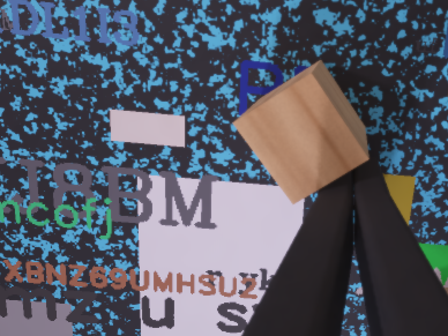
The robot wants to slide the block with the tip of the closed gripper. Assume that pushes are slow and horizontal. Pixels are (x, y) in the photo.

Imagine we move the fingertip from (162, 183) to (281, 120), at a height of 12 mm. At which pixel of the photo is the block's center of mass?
(308, 125)

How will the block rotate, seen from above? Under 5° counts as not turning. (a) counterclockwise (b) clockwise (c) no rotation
b
